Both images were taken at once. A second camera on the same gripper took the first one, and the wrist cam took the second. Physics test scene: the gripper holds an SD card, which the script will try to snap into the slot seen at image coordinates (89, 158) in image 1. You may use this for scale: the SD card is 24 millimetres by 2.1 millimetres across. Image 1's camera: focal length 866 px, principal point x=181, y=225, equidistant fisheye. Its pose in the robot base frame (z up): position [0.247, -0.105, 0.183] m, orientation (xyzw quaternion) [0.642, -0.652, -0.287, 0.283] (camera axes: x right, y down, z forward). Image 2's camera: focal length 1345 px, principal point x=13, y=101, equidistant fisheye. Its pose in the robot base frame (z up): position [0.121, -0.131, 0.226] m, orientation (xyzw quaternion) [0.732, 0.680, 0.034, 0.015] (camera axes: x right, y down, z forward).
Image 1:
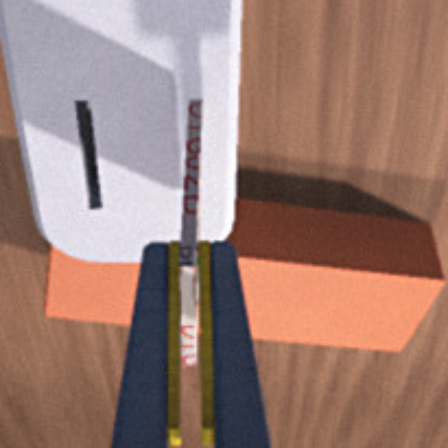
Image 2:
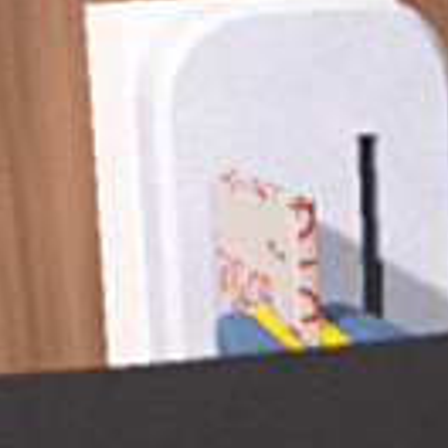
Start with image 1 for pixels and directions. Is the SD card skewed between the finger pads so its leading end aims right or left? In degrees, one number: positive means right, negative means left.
3

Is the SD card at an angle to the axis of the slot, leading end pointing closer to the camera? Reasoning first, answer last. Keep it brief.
If it were straight, the SD card would be seen about 43° from end-on
It's seen about 45° from end-on
Its tail end leans 45 - 43 = 2° farther from the camera, so its leading end points closer to the camera
So: yes

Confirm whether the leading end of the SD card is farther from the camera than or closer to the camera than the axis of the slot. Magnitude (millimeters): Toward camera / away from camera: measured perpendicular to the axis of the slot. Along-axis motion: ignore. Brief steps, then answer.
Image 1: leading end at x=196, y=155, slot at x=89, y=158
Image 2: leading end at x=227, y=276, slot at x=371, y=239
Let g be the gap along the axis, d the offset away from image 1's camera, and s the offset to the right in image 1
s ≈ 17.3 mm
In image 1 it looks -2.3 mm out along the axis: 0.69 g + 0.72 d - 0.06 s = -2.3
In image 2 it looks 11.7 mm across the axis (down is positive): -0.87 d + 0.49 s = 11.7
Solving: g = 2.0 mm, d = -3.7 mm
So: 3.7 mm closer

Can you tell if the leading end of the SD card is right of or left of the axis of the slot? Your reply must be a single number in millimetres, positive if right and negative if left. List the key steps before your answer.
Leading end at x=196, y=155, slot at x=89, y=158
Gap along the axis ≈ 2.1 mm
Pushed straight in, it lands at x=195, y=146
Its miss has a component of 105.8 px right
Scale that way ≈ 6.14 px/mm
Offset = 105.8 / 6.14 = 17.2 mm
So: 17.2

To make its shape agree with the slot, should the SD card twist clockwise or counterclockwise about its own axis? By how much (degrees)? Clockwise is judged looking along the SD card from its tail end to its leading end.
0°

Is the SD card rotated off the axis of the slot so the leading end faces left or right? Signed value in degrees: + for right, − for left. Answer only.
3

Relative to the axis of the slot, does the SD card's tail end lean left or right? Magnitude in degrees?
3° left
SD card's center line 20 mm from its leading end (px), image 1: x=191, y=252
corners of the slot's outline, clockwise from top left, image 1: x=74, y=101, x=90, y=100, x=102, y=209, x=88, y=209
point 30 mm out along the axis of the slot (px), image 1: x=74, y=303
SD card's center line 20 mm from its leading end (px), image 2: x=274, y=310
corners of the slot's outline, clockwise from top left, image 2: x=357, y=134, x=377, y=133, x=384, y=341, x=364, y=343
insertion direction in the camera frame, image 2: [-0.03, -0.07, 1.00]
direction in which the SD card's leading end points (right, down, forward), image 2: [-0.07, -0.04, 1.00]
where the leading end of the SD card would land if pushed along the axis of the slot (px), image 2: x=224, y=273
